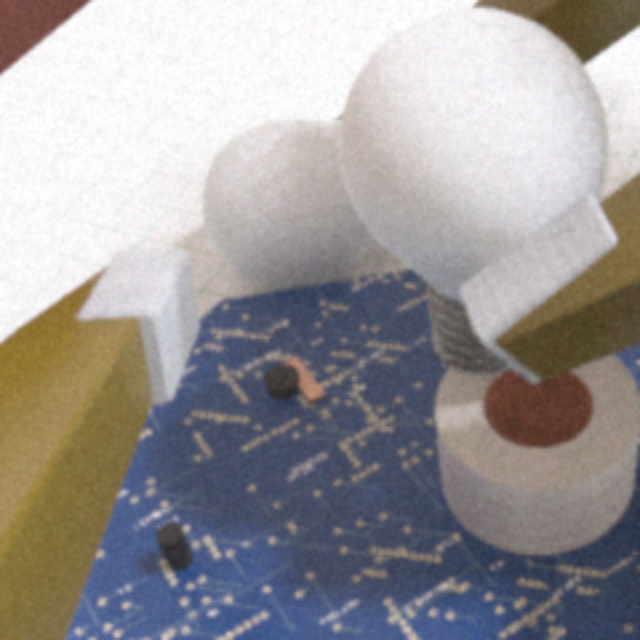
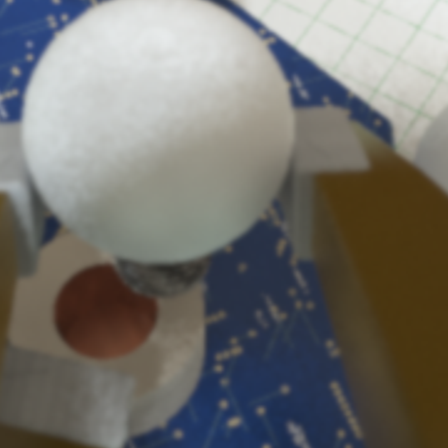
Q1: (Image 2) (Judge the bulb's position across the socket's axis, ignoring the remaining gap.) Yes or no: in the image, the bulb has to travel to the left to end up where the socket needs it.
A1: Yes
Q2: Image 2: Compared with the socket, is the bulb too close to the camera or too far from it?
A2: Too far
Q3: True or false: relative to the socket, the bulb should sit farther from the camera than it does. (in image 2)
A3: False
